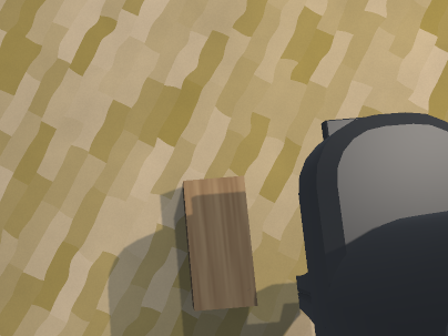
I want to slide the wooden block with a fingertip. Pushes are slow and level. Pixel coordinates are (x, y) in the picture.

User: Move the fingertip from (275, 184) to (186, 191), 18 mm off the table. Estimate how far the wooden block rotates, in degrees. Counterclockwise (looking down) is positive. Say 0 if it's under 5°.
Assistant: 46

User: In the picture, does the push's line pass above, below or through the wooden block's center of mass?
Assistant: Above it

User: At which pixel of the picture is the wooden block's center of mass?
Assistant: (217, 242)

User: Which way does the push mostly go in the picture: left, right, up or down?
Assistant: left
